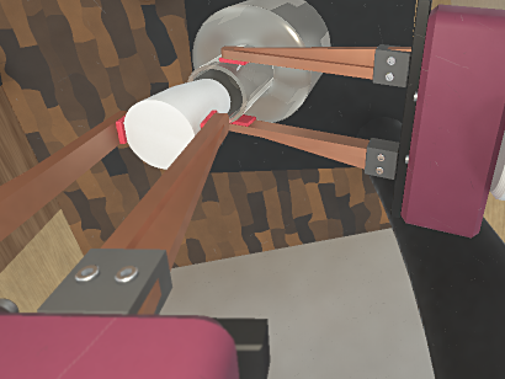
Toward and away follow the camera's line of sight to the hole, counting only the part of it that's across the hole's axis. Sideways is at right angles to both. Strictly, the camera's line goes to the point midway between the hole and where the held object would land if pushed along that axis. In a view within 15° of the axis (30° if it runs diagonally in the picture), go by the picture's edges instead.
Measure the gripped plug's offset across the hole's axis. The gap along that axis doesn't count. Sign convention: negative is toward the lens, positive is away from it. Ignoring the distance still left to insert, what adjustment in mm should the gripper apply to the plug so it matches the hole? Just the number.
3.4
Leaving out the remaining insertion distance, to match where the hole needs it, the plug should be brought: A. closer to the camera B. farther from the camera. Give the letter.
B
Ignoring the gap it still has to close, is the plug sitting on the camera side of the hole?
Yes
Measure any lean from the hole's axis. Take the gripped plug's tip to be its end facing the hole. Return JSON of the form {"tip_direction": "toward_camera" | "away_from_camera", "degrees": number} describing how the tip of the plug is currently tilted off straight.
{"tip_direction": "away_from_camera", "degrees": 2}
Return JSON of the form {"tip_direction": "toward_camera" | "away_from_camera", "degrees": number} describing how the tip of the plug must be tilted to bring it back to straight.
{"tip_direction": "toward_camera", "degrees": 2}
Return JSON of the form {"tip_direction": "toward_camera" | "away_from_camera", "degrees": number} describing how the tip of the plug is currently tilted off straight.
{"tip_direction": "away_from_camera", "degrees": 2}
